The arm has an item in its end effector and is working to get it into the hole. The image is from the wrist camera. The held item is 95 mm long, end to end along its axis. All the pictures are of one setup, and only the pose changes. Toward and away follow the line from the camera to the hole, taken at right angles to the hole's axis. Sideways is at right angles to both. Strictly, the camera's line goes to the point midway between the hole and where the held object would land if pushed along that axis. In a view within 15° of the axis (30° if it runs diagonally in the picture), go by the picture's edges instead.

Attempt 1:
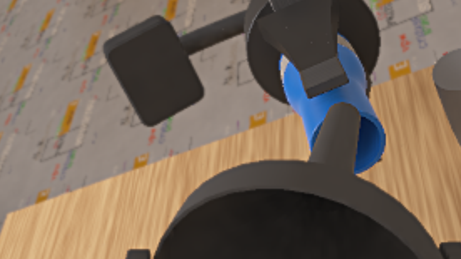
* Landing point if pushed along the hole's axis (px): (340, 110)
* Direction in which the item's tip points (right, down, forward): [0.28, -0.36, 0.89]

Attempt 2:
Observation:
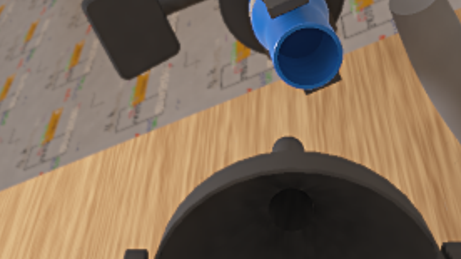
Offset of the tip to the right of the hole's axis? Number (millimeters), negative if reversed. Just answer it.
-18.5
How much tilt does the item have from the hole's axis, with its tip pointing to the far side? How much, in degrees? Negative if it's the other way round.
+9
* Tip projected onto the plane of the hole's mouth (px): (279, 117)
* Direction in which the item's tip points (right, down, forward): [0.07, -0.21, 0.97]

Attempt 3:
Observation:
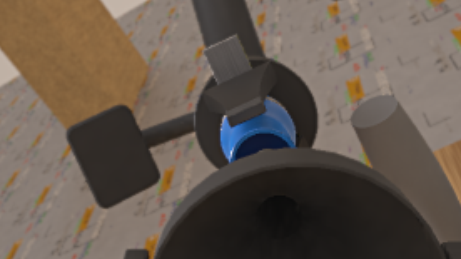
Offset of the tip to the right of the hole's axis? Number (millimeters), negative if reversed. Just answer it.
0.0
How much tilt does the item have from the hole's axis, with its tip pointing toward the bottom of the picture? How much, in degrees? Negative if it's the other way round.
-5
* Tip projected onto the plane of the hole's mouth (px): (264, 152)
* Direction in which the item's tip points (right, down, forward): [-0.01, -0.16, 0.99]

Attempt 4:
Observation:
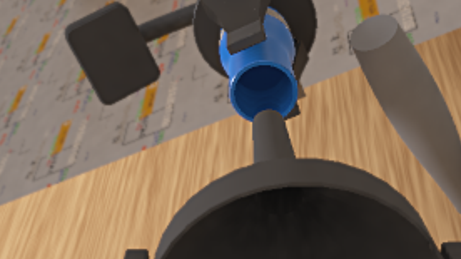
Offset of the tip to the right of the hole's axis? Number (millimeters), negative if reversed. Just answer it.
0.0
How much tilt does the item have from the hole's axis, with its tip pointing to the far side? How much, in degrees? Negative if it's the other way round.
0
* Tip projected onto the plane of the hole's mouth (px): (263, 93)
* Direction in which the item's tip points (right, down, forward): [0.00, -0.33, 0.94]

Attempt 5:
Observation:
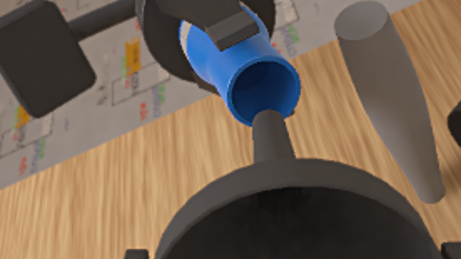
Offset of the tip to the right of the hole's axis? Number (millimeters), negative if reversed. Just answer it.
+0.7
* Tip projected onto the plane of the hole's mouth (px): (265, 120)
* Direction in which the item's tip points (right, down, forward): [0.00, -0.33, 0.94]

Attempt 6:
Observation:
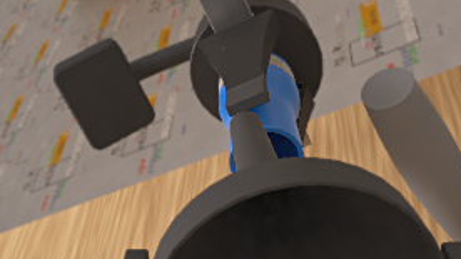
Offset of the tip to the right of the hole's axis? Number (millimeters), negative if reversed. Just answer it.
-6.2
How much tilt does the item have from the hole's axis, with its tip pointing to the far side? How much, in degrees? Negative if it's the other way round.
-1
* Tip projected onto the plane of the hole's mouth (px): (245, 125)
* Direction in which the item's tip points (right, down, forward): [-0.10, -0.32, 0.94]

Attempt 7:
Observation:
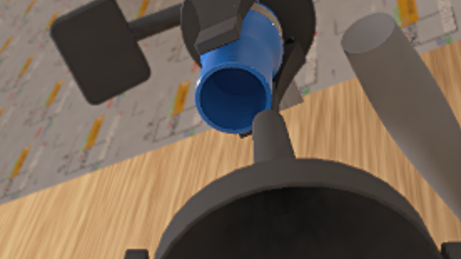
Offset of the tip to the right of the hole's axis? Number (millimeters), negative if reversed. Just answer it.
+13.4
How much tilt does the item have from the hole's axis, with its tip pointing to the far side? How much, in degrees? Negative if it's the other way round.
0
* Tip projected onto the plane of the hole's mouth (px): (268, 122)
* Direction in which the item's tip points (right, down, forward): [0.00, -0.33, 0.94]

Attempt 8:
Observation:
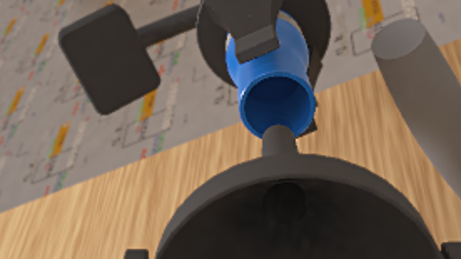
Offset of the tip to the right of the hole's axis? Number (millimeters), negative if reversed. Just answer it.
-1.9
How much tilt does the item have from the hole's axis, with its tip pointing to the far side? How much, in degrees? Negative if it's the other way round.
+4
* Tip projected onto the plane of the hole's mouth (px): (277, 134)
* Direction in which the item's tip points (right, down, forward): [0.04, -0.26, 0.96]
